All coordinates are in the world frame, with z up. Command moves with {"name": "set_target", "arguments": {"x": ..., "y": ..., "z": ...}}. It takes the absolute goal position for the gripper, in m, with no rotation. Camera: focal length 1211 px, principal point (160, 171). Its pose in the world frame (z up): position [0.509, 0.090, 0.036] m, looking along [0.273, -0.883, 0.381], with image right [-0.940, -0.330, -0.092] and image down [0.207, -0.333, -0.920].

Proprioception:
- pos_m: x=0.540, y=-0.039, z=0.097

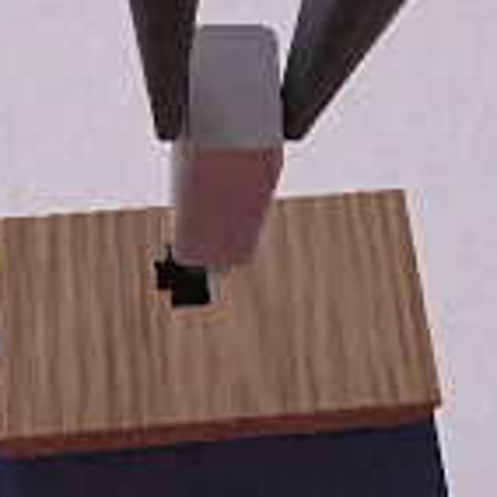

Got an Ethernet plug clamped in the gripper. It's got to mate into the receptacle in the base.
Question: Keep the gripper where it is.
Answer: {"name": "set_target", "arguments": {"x": 0.540, "y": -0.039, "z": 0.097}}
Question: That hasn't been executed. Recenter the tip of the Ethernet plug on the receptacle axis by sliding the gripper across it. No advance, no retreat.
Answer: {"name": "set_target", "arguments": {"x": 0.541, "y": -0.039, "z": 0.099}}
